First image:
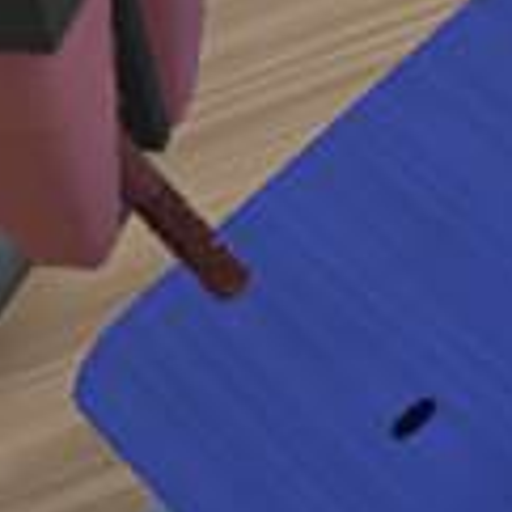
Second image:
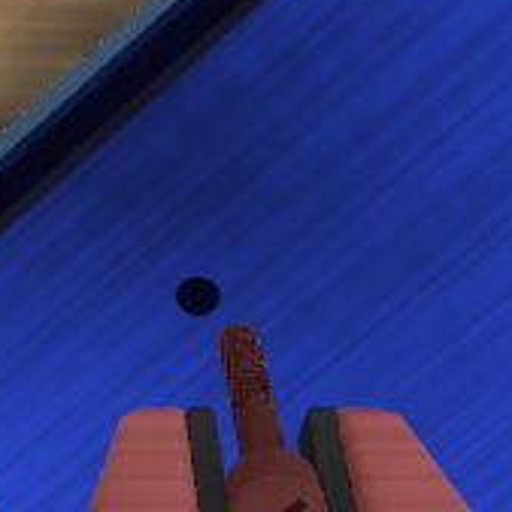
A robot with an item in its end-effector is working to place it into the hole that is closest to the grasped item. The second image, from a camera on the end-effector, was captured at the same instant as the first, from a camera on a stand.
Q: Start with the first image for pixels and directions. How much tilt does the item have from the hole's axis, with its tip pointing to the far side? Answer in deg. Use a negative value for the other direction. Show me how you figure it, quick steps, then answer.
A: If it were straight, the item would be seen about 67° from end-on
It's seen about 65° from end-on
Its tail end leans 67 - 65 = 2° to the near side, so its tip points to the far side
=> 2

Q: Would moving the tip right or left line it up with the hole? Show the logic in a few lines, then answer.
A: Tip at [233, 286], hole at [413, 418]
Gap along the axis ≈ 13.0 mm
Pushed straight in, it lands at [359, 430]
Its miss has a component of 48.6 px left
Scale that way ≈ 16.08 px/mm
Offset = 48.6 / 16.08 = 3.0 mm
=> right

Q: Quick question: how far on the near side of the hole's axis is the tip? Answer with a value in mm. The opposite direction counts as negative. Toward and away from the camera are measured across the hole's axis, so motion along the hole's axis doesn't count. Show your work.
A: The first image: tip at [233, 286], hole at [413, 418]
The second image: tip at [238, 340], hole at [197, 296]
Let g be the gap along the axis, d the offset away from the first image's camera, and s the offset to the right in the first image
s ≈ -3.0 mm
In the first image it looks 13.4 mm out along the axis: 0.9 g + 0.43 d = 13.4
In the second image it looks 2.0 mm across the axis (right is positive): 0.88 d + 0.47 s = 2.0
Solving: g = 13.0 mm, d = 3.9 mm
=> -3.9

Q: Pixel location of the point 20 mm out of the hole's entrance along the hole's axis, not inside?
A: [218, 193]

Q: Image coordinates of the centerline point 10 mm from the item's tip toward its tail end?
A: [133, 176]

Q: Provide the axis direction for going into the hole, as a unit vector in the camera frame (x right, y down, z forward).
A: [0.62, 0.71, 0.33]

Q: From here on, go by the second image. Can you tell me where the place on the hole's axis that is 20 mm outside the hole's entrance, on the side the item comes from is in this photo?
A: [240, 470]

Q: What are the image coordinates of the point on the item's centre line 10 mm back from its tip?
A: [259, 436]

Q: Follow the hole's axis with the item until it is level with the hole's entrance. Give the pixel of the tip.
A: [210, 241]

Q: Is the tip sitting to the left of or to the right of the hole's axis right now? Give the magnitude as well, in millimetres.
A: 2.1 mm right

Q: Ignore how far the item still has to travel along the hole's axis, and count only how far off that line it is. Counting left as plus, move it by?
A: 2.1 mm
